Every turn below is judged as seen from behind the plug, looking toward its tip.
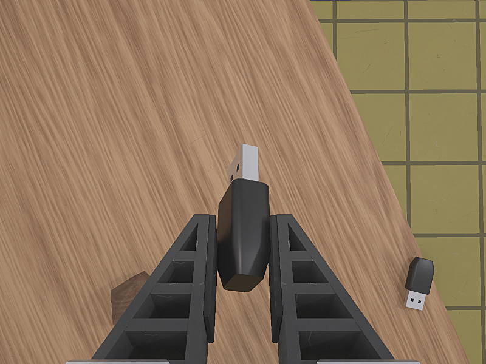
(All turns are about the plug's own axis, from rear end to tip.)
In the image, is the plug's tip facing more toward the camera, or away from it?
Away
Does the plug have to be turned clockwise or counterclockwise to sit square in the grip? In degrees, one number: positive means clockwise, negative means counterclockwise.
-19.4
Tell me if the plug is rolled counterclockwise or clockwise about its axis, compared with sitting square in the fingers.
Clockwise
